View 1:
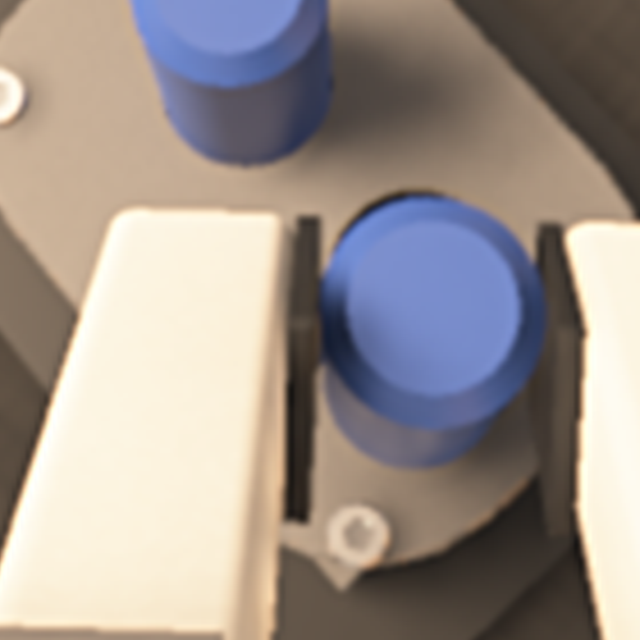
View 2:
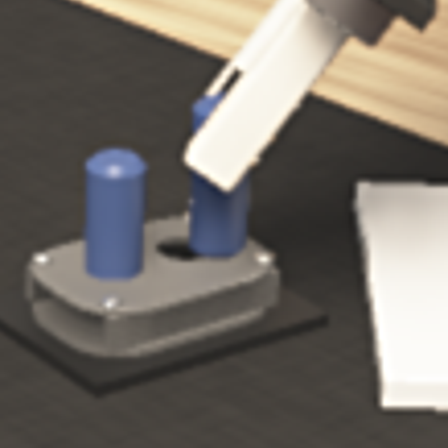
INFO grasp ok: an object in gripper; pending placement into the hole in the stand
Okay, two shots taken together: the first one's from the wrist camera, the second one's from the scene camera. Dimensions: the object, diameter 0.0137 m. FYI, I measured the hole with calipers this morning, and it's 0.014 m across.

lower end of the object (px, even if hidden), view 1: (411, 378)
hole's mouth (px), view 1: (417, 277)
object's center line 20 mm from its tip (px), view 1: (421, 344)
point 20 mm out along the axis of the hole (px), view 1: (427, 231)
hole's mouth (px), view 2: (184, 248)
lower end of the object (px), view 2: (216, 250)
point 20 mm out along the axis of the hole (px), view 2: (188, 170)
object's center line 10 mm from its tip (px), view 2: (218, 211)
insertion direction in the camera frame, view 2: [-0.06, 0.92, 0.39]
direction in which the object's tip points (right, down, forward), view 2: [-0.06, 0.92, 0.39]
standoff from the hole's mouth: 0.2 mm
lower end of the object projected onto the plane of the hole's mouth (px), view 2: (216, 251)
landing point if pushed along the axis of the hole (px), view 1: (411, 378)
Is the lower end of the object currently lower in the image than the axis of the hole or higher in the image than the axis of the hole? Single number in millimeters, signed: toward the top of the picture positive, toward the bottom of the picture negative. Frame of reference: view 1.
-7.6
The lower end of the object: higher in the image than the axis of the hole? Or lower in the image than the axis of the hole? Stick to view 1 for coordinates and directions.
lower
